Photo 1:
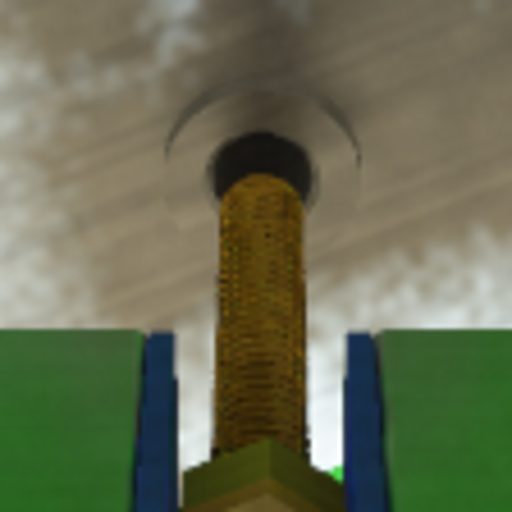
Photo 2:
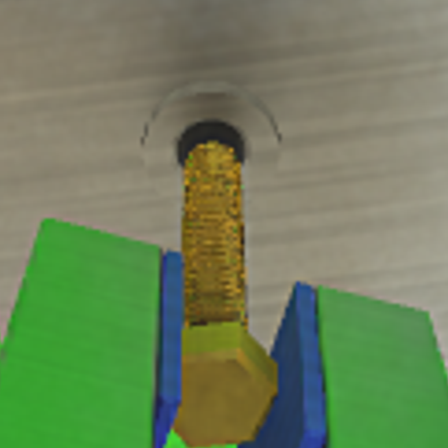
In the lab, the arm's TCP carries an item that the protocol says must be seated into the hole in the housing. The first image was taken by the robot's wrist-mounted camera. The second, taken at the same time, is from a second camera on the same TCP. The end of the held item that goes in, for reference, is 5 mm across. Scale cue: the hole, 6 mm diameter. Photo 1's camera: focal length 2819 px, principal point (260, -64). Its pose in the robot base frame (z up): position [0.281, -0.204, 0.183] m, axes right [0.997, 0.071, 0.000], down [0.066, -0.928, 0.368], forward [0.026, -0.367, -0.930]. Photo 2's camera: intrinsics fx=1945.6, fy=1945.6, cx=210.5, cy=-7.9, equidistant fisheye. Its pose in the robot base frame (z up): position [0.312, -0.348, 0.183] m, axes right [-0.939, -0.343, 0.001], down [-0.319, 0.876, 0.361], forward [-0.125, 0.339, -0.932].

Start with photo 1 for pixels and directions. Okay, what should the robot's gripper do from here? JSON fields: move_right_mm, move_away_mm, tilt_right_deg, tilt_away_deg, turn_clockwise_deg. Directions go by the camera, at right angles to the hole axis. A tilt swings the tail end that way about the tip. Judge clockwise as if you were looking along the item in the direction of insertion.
{"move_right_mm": 0.0, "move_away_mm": -0.3, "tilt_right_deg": 0, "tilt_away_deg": 0, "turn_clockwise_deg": 0}
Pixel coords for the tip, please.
(261, 210)
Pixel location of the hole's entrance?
(262, 181)
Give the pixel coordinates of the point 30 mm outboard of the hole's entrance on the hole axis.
(262, 453)
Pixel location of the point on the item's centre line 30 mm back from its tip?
(260, 492)
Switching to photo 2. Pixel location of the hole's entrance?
(211, 154)
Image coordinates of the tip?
(212, 167)
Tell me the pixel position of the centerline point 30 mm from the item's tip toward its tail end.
(213, 355)
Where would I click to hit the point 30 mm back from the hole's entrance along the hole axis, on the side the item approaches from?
(211, 334)
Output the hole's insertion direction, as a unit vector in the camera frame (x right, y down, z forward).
[0.00, -0.36, 0.93]
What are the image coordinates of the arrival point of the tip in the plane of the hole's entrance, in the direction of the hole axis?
(212, 151)
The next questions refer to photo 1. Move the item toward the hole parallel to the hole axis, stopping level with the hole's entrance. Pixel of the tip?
(261, 186)
